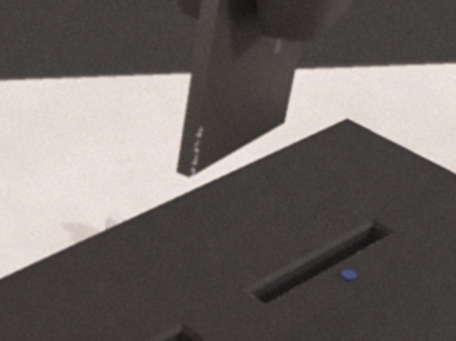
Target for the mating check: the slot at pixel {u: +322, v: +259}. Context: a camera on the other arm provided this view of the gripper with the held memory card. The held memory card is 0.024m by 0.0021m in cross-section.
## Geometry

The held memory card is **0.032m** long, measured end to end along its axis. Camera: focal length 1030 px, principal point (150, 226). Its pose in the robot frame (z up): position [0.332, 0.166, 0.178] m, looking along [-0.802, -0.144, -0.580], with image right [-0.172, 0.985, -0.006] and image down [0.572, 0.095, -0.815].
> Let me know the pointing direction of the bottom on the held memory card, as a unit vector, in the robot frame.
[0.12, -0.11, -0.99]
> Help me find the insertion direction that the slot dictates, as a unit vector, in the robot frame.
[0.00, 0.00, -1.00]
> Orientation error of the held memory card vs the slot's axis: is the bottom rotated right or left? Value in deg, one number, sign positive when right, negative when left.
-6
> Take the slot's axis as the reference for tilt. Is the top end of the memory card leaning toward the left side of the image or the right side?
Right side
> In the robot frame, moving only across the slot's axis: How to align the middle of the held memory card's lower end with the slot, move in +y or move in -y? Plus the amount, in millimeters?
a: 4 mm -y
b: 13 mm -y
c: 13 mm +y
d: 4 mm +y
c
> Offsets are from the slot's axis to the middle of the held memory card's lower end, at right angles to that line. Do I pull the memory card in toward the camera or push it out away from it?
Push it out away from the camera, 4 mm.
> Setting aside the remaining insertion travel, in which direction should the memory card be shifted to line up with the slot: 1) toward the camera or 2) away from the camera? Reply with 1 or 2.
2
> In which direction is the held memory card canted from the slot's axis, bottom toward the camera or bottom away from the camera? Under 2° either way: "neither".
toward
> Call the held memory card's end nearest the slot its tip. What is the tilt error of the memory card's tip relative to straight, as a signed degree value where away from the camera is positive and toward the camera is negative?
-7°
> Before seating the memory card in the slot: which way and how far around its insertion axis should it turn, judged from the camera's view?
clockwise 16°
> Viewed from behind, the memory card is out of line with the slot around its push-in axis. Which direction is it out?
Counterclockwise
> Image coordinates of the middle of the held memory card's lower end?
(233, 147)
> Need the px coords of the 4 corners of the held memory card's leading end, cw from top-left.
(175, 173), (271, 119), (284, 124), (190, 179)
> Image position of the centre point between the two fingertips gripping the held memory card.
(261, 15)
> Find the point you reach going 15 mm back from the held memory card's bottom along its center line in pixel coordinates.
(253, 36)
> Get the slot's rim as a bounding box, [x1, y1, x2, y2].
[250, 222, 388, 300]
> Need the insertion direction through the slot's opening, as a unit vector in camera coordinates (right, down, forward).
[0.01, 0.81, 0.58]
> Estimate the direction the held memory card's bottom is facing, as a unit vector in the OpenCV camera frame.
[-0.12, 0.86, 0.49]
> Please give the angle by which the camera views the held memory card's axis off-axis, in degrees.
65°
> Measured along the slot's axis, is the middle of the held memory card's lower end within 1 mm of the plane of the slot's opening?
no
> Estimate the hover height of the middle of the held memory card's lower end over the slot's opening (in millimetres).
20 mm
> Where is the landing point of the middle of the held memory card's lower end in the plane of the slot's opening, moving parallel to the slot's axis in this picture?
(227, 268)
